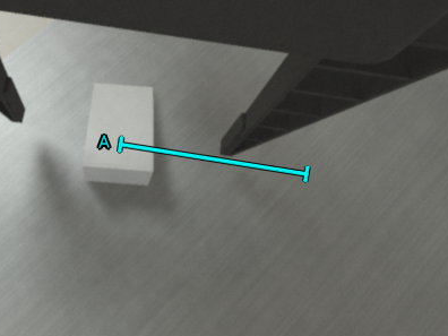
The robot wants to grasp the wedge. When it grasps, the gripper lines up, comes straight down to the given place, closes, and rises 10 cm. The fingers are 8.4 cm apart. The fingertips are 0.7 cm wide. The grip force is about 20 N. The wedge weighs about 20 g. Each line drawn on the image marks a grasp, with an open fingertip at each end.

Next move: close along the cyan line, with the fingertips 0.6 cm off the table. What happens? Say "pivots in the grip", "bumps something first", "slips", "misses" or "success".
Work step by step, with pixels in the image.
Open fingertips: (120, 144) and (306, 174)
Way in: a finger hits the wedge at (116, 141).
Answer: bumps something first
